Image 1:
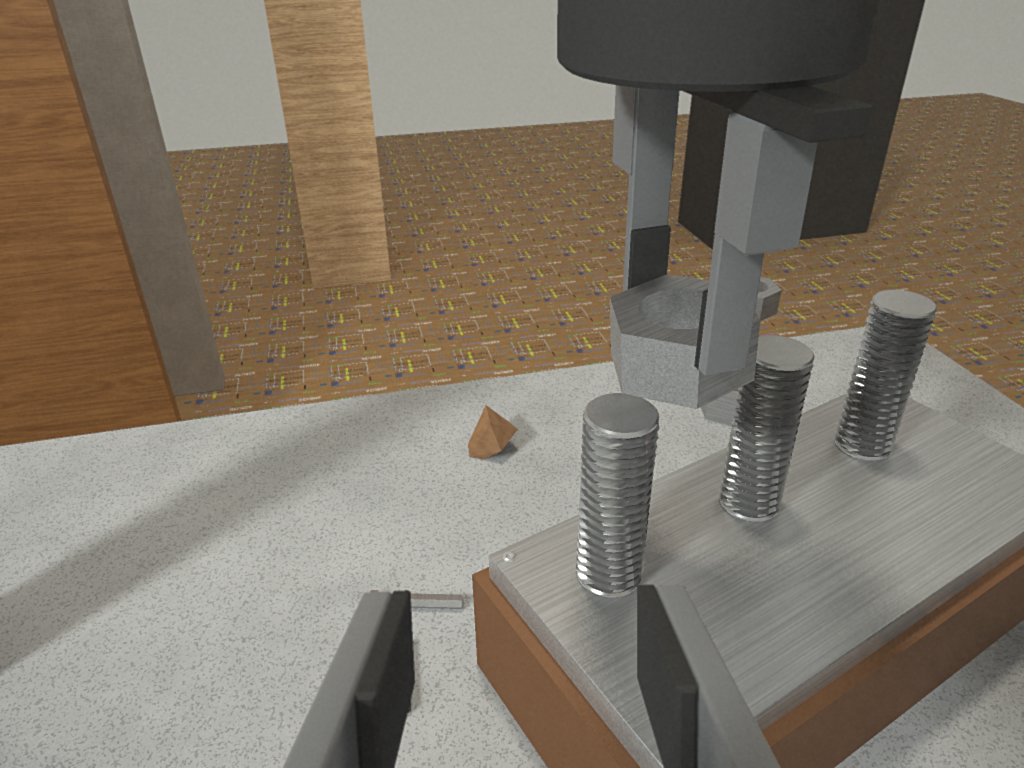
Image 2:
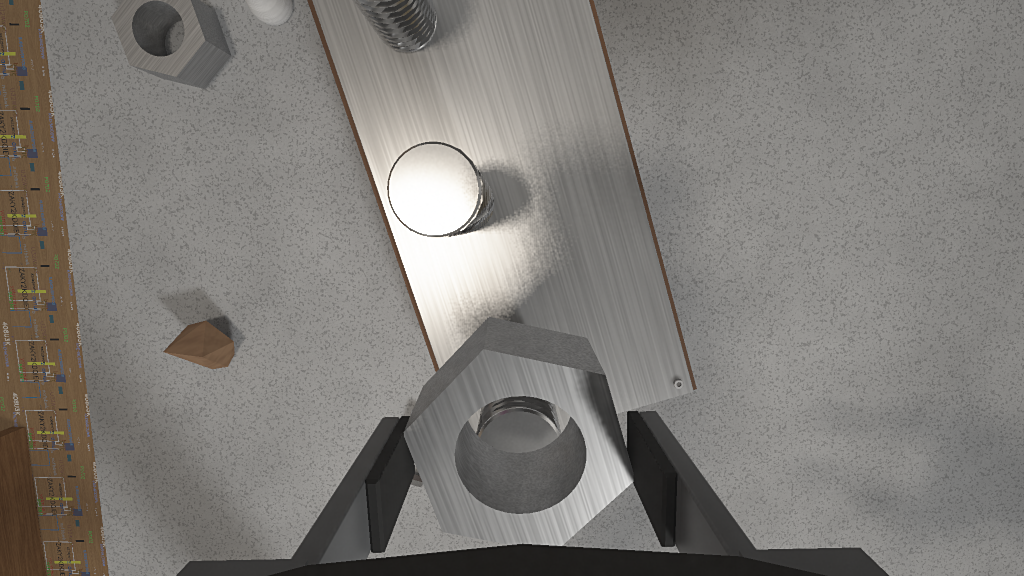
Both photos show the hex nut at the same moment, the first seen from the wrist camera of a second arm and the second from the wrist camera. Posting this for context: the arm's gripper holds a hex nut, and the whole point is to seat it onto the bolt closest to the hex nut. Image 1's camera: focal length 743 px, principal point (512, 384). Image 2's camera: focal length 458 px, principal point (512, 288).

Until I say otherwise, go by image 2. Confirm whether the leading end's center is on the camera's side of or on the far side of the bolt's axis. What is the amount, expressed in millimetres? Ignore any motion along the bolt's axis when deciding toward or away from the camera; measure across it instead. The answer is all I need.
Camera's side, 17.9 mm
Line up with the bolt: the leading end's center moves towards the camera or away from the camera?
Away
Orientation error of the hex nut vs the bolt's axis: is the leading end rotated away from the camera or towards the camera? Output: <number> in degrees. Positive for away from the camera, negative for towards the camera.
-5
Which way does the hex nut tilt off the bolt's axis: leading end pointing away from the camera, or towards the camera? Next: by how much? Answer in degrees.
Towards, 5°
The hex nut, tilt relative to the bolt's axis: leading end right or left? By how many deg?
0°
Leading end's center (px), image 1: (679, 367)
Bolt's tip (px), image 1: (621, 412)
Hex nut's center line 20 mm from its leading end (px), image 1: (681, 309)
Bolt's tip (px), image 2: (519, 450)
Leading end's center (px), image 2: (518, 405)
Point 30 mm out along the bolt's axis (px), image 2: (520, 524)
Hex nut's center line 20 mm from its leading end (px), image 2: (520, 455)
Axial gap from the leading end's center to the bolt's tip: 13.1 mm
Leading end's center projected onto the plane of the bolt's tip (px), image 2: (518, 385)
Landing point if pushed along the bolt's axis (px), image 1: (675, 402)
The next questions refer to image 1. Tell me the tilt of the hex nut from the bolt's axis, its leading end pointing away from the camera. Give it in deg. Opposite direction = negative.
+3
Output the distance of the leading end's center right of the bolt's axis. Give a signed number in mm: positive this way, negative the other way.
+15.9
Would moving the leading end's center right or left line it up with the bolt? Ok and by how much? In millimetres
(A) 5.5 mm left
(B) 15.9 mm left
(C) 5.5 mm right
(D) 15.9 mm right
B
